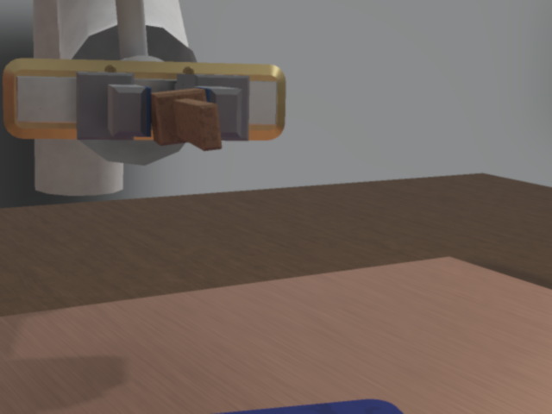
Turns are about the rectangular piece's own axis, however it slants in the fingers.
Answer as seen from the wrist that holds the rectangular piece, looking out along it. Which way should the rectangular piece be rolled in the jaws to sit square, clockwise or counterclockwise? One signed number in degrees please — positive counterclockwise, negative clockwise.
+7

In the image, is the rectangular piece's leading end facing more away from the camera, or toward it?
toward

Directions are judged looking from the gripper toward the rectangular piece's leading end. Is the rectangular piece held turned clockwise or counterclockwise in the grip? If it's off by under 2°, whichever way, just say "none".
clockwise
